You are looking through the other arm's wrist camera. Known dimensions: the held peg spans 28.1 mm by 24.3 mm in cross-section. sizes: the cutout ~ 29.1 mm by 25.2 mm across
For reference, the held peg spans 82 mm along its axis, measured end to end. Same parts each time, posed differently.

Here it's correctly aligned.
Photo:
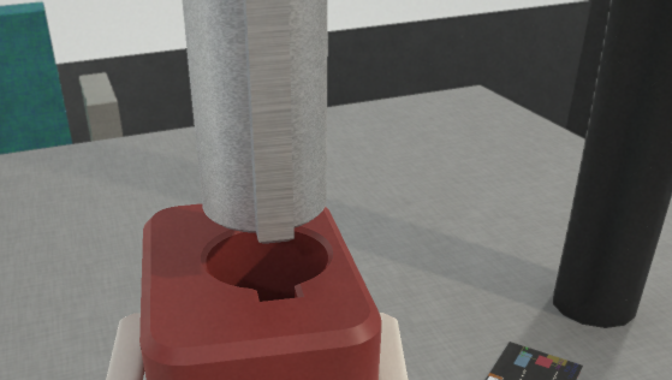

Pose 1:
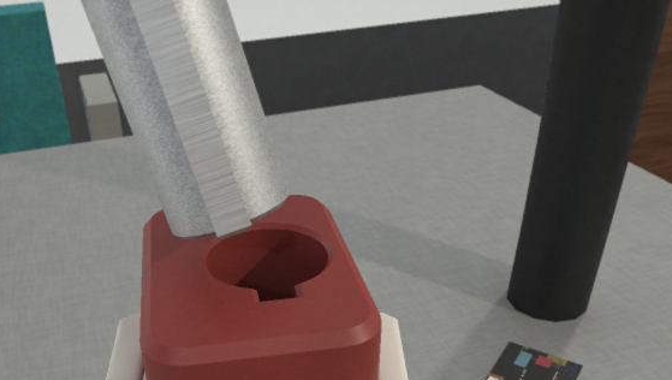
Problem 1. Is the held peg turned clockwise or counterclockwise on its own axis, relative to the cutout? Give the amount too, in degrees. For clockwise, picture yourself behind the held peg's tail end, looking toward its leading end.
0°
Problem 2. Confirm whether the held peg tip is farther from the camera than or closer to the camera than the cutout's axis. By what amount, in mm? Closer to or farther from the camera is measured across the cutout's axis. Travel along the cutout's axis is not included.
closer, 1.2 mm

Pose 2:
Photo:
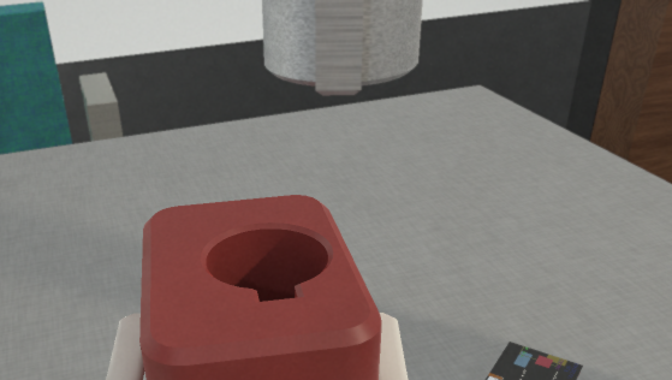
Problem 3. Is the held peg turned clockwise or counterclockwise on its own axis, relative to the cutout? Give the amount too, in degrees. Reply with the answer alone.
clockwise, 14°
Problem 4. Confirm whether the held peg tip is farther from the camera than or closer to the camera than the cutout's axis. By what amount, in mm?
closer, 10.9 mm

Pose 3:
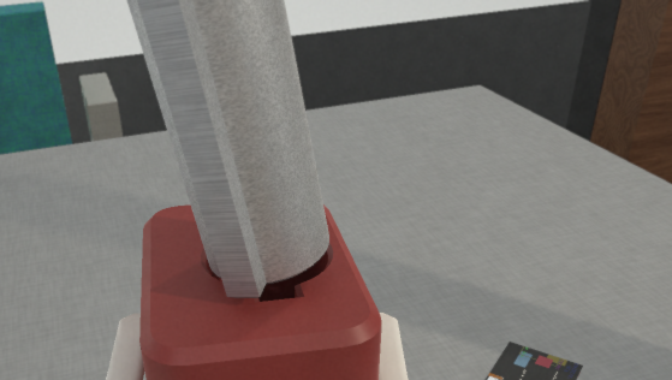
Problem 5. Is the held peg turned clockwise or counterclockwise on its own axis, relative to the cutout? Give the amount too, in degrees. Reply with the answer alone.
clockwise, 25°
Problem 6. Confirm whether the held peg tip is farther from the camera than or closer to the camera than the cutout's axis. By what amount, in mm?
closer, 4.3 mm

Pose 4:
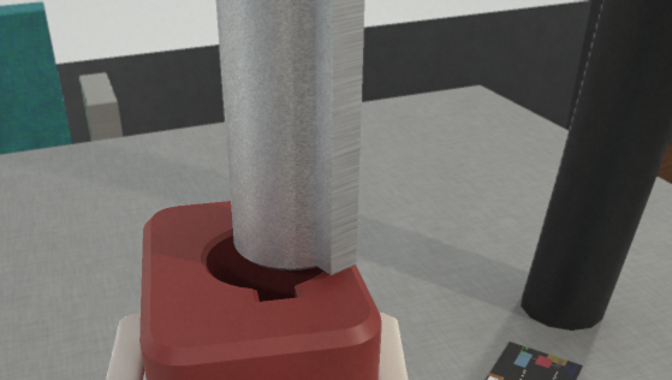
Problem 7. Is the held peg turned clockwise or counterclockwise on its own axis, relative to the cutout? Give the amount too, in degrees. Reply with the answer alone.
counterclockwise, 28°
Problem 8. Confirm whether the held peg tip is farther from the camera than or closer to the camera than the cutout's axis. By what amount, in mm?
farther, 2.3 mm

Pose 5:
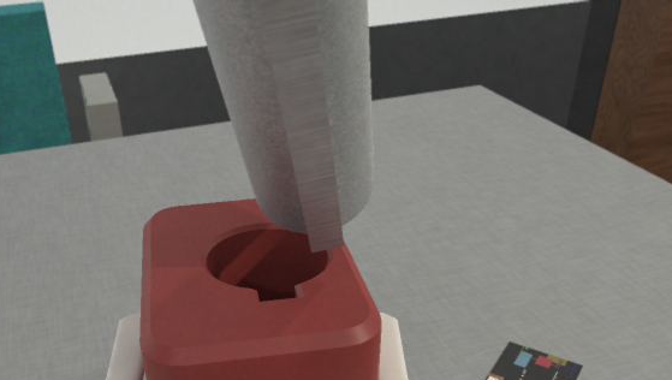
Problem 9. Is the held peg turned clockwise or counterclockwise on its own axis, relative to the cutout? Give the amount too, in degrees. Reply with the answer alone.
clockwise, 3°
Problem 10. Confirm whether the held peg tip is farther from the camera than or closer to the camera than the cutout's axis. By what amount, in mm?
farther, 6.2 mm

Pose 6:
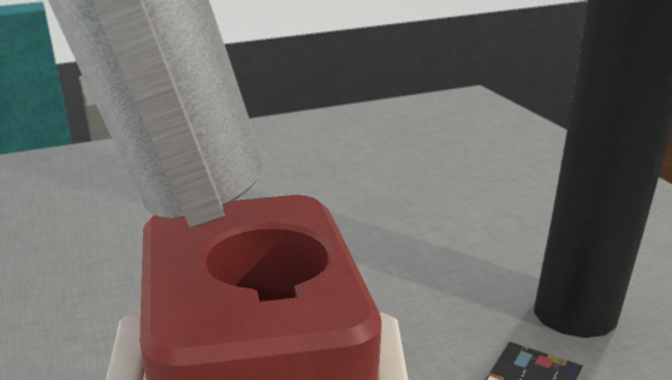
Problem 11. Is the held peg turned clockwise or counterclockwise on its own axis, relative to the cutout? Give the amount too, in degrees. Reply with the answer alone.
clockwise, 1°
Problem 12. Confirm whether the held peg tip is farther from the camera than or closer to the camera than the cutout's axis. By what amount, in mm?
closer, 0.9 mm

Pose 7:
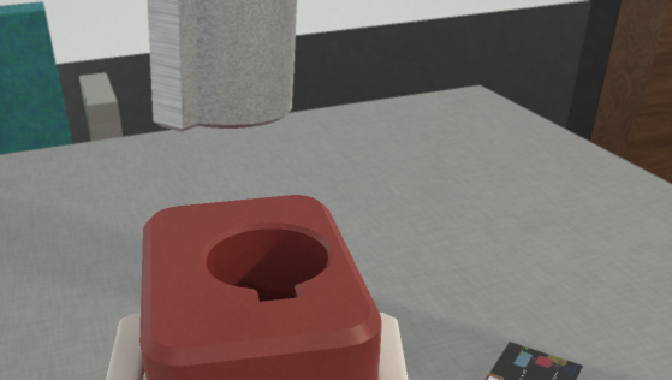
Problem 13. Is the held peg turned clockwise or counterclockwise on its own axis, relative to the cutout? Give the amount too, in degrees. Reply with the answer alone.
clockwise, 42°
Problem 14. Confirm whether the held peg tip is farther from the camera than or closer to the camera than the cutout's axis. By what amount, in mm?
farther, 1.5 mm
